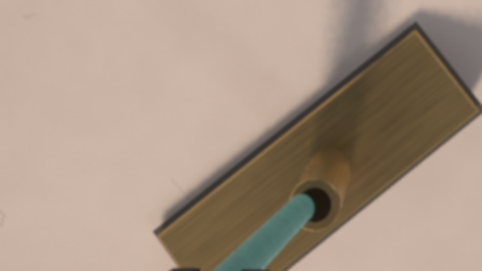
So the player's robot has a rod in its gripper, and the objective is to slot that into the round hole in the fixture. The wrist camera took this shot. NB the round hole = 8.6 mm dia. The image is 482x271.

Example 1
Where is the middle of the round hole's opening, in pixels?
(314, 204)
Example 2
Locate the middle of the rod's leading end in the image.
(301, 207)
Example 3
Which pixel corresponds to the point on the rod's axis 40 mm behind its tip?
(253, 255)
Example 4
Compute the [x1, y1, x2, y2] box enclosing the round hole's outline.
[298, 187, 331, 222]
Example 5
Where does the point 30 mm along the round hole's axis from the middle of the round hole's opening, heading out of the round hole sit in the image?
(300, 238)
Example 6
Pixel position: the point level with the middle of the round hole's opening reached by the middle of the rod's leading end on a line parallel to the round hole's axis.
(303, 203)
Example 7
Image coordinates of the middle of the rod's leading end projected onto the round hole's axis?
(313, 208)
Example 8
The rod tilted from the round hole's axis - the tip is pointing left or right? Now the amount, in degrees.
right, 7°
